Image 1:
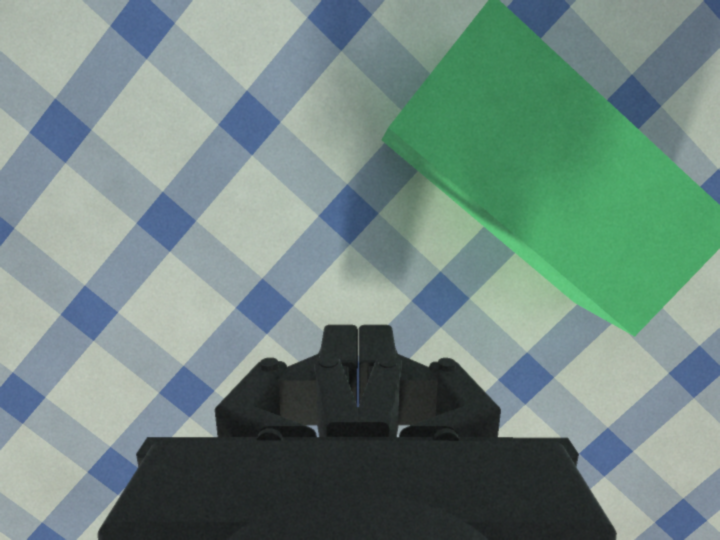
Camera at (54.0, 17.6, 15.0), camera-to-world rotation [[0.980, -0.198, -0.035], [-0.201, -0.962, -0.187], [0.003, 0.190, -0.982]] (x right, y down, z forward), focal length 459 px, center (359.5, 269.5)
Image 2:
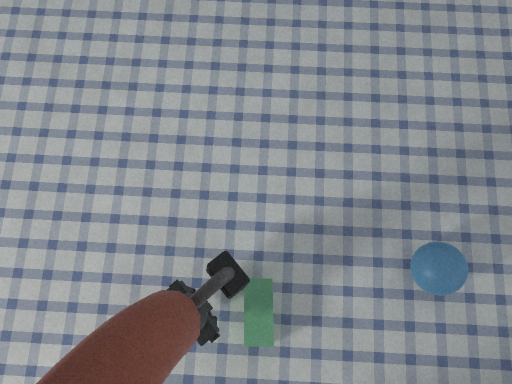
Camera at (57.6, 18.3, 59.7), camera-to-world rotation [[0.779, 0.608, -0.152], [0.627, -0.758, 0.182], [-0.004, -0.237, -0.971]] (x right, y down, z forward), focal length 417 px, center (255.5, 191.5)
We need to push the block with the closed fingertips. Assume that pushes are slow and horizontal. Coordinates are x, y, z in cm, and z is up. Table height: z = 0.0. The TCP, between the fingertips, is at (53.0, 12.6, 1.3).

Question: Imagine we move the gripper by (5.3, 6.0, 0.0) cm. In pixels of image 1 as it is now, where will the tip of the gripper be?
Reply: (496, 115)

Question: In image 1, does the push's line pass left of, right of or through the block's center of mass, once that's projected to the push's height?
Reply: Left of it

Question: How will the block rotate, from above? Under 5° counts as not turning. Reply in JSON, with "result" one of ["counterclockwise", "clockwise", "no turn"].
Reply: {"result": "clockwise"}
